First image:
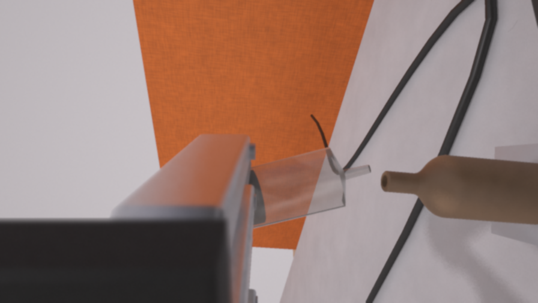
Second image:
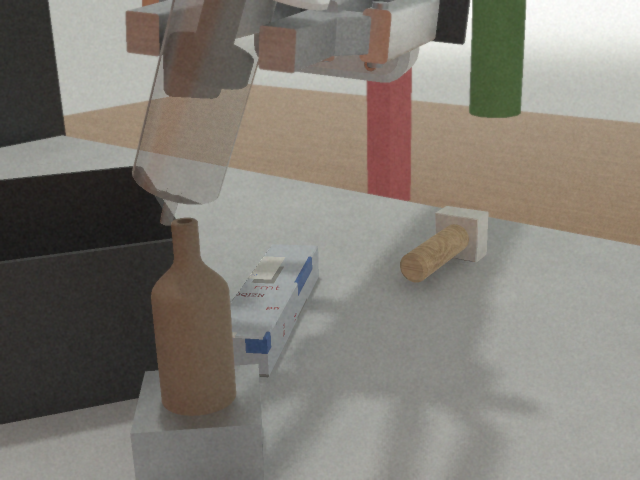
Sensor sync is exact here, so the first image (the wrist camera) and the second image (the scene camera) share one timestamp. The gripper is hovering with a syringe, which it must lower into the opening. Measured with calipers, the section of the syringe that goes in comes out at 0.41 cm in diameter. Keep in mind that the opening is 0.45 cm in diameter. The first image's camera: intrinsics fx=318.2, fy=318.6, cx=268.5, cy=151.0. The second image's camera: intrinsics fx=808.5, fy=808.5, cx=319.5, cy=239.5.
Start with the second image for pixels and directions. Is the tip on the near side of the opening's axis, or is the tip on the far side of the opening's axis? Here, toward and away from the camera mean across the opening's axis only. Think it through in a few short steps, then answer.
The second image: tip at [165, 222], opening at [184, 221]
The first image: tip at [369, 168], opening at [384, 181]
Let g be the gap along the axis, d the offset away from the second image's camera, and s the offset to the right in the second image
s ≈ -5.2 mm
In the second image it looks 0.0 mm out along the axis: 0.96 g + 0.3 d = 0.0
In the first image it looks 5.7 mm out along the axis: 0.91 g - 0.41 d - 0.04 s = 5.7
Solving: g = 2.5 mm, d = -7.9 mm
So: Near side
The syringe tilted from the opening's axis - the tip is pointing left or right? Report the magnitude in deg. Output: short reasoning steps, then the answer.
Tip at [165, 222]
50 mm back along its center line: [211, 52]
If it were straight, that would be at [148, 36]
The difference has a component of 60.3 px right
At about 4.01 px/mm, that's 60.3 / 4.01 = 15.0 mm
Its back end leans asin(15.0 / 50) = 17° that way, so its tip points left
So: Left, 17°
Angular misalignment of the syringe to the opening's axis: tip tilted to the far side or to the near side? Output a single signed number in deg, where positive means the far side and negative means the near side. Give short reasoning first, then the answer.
If it were straight, the syringe would be seen about 73° from end-on
It's seen about 61° from end-on
Its back end leans 73 - 61 = 12° to the near side, so its tip points to the far side
So: 12
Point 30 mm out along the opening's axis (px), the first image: [302, 174]
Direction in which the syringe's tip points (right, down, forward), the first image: [0.96, -0.25, -0.10]
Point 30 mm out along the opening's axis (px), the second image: [175, 117]
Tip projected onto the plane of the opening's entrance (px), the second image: [166, 231]
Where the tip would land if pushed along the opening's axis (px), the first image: [375, 169]
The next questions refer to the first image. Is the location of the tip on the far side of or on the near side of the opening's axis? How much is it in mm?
Far side, 8.4 mm
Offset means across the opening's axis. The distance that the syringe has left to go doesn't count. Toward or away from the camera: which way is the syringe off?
Away from the camera
